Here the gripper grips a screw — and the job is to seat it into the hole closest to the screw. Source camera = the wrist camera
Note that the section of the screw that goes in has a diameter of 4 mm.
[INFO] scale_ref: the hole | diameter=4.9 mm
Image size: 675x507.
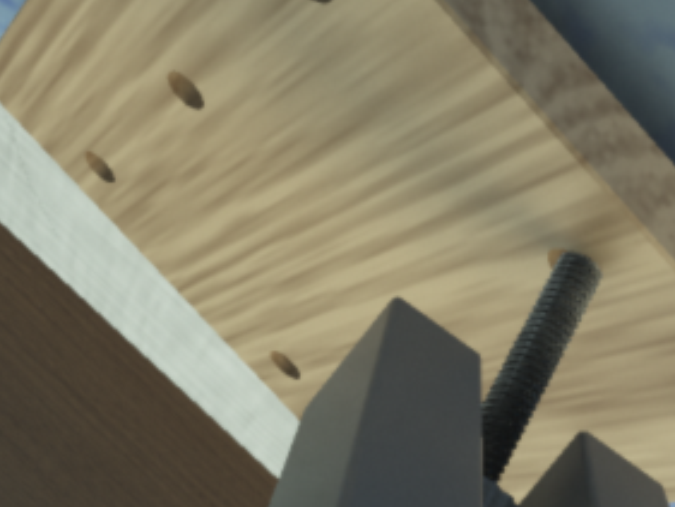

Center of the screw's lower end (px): (581, 265)
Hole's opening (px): (571, 269)
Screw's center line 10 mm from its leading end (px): (529, 366)
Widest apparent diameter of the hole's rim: 58 px
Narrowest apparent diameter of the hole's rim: 29 px
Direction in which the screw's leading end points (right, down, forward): [0.44, -0.70, 0.56]
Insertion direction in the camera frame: [0.57, -0.59, 0.57]
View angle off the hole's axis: 60°
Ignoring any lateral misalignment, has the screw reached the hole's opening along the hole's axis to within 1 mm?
Yes
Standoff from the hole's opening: 0 mm
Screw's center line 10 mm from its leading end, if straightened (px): (512, 352)
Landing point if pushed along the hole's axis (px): (584, 261)
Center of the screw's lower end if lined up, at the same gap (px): (568, 273)
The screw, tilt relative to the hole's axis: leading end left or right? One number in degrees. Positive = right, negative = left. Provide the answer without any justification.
-10
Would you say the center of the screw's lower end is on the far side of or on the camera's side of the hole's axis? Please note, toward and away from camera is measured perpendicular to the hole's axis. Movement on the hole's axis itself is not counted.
Camera's side
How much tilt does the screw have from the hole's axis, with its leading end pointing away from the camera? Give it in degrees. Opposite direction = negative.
-2
